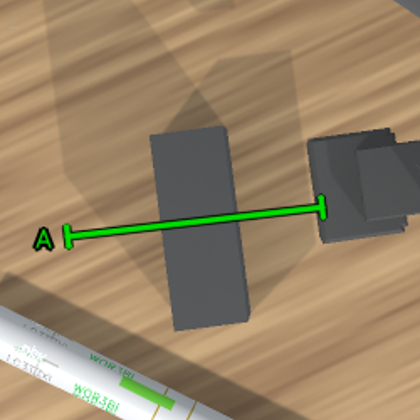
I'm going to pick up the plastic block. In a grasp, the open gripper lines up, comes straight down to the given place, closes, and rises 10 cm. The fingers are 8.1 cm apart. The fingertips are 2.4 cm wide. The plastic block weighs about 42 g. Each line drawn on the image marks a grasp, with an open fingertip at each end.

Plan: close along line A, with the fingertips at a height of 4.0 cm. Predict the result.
The fingers miss it, and close on air.
